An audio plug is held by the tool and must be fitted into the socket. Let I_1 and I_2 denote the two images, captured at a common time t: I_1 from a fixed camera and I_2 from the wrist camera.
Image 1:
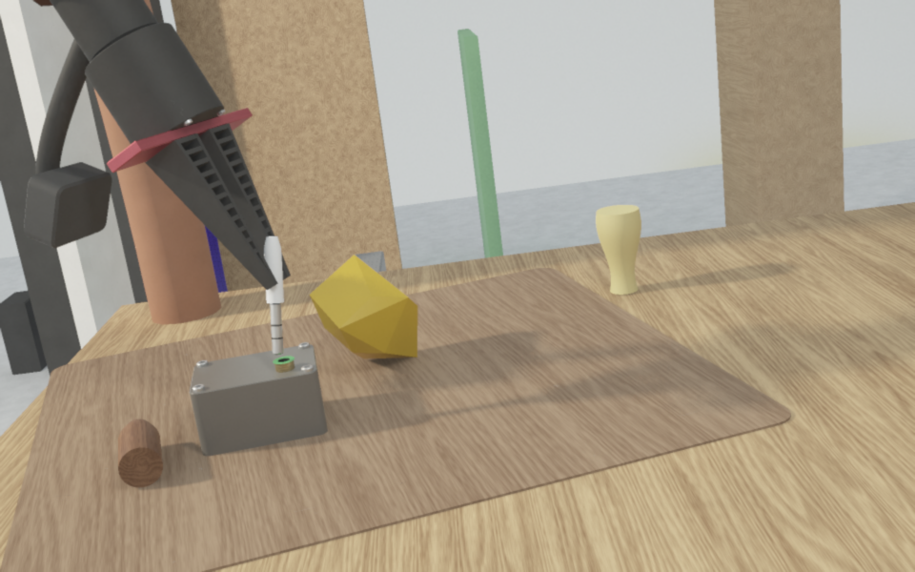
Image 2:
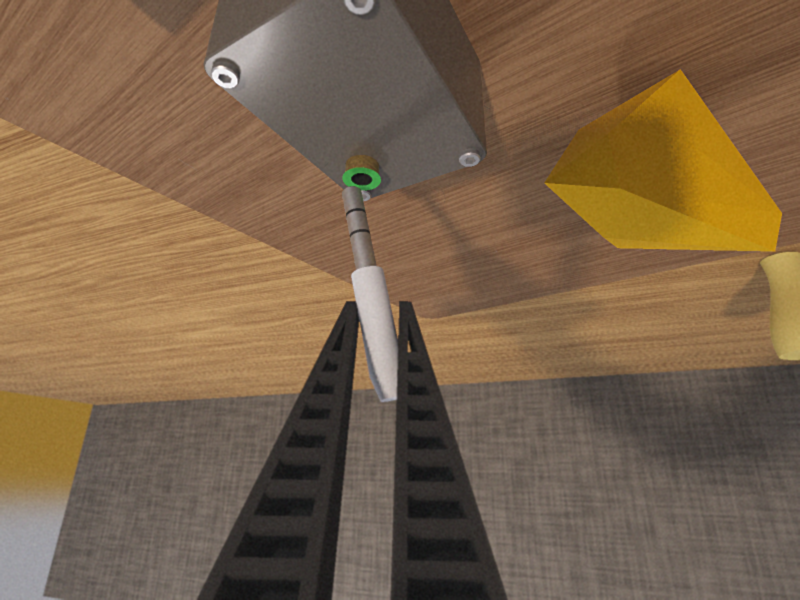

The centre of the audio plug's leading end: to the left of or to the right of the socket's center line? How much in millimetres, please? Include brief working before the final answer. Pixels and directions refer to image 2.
Tip at [351, 189], socket at [361, 179]
Gap along the axis ≈ 4.9 mm
Pushed straight in, it lands at [351, 177]
Its miss has a component of 9.9 px to the left
Scale that way ≈ 3.06 px/mm
Offset = 9.9 / 3.06 = 3.2 mm
So: 3.2 mm left
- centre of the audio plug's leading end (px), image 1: [278, 354]
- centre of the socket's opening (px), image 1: [283, 360]
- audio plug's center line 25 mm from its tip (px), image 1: [275, 311]
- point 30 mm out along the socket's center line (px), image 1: [274, 311]
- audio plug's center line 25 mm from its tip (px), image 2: [364, 258]
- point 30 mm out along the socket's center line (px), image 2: [357, 261]
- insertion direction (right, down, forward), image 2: [0.01, -0.92, 0.38]
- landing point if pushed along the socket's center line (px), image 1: [279, 362]
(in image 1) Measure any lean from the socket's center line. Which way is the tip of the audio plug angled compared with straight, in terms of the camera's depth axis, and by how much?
Toward the camera, 10°
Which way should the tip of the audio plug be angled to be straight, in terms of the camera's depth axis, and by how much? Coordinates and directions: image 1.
Away from the camera, 10°
